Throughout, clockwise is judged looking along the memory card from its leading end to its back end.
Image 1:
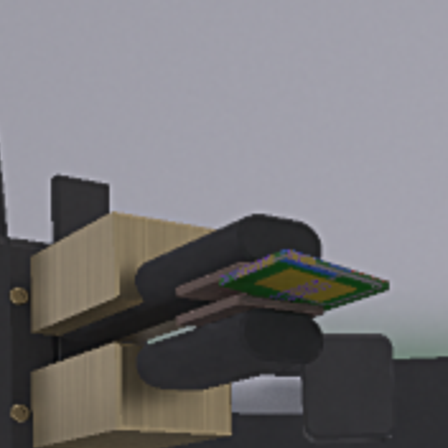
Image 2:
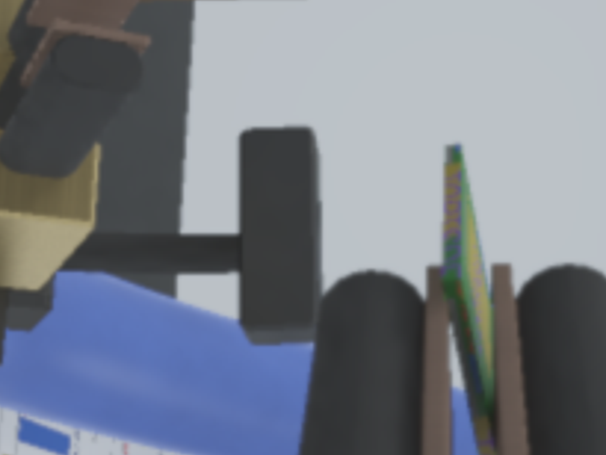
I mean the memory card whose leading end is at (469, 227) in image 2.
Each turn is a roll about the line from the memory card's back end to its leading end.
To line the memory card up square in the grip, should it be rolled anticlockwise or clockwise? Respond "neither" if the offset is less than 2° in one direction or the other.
Anticlockwise
